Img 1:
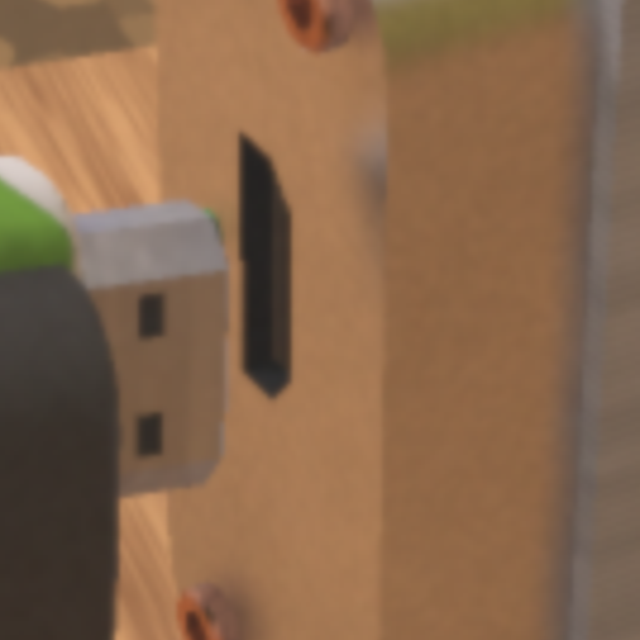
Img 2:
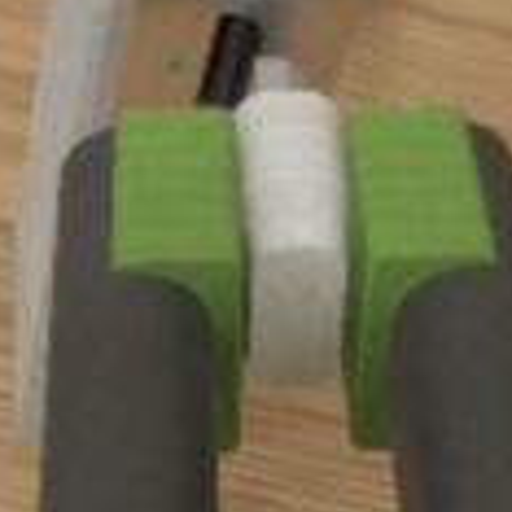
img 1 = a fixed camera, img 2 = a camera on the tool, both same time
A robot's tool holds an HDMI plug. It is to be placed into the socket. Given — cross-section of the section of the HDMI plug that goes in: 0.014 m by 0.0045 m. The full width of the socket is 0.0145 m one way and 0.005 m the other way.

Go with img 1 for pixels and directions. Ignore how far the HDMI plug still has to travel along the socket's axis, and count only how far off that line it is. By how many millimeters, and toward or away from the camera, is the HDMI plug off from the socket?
3 mm toward the camera.
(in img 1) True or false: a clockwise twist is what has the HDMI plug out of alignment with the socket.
False
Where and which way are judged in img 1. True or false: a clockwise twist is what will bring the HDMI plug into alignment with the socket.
True
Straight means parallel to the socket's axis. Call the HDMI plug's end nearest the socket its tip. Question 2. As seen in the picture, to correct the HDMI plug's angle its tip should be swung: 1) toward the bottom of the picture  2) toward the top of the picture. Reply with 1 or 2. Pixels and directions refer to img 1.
2
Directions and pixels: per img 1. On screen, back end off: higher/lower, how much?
Higher, 9°
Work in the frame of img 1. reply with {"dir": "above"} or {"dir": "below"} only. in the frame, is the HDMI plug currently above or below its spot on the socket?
{"dir": "below"}
